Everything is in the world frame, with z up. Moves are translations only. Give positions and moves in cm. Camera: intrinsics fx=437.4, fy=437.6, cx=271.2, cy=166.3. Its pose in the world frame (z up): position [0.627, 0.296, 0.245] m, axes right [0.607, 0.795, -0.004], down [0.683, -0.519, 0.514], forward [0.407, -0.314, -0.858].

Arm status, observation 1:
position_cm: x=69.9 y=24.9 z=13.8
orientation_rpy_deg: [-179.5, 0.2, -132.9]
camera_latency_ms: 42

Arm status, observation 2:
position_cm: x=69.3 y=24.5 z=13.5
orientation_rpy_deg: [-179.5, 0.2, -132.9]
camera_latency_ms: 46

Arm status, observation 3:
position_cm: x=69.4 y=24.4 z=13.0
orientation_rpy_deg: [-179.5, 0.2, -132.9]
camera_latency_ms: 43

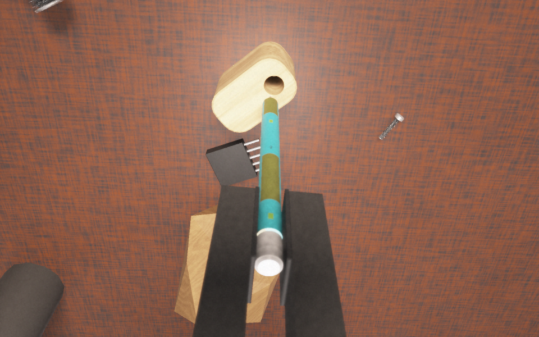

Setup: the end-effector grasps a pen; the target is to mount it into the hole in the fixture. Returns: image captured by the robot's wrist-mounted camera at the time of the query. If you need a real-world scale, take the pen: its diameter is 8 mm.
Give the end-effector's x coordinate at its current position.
69.4 cm

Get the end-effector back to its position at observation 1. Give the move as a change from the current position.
x=0.5 y=0.5 z=0.8

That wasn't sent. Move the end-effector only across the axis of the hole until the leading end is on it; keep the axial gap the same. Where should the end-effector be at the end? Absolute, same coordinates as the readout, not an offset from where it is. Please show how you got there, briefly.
Now at x=69.4 y=24.4 z=13.0
Move by x=-0.3 y=0.5 z=0.0
x: 69.4 - 0.3 = 69.1
y: 24.4 + 0.5 = 24.9
z: 13.0 + 0.0 = 13.0
Final answer: x=69.1 y=24.9 z=13.0

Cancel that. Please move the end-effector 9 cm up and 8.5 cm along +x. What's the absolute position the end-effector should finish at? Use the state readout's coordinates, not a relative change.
x=77.9 y=24.4 z=22.0

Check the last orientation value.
[-179.5, 0.2, -132.9]
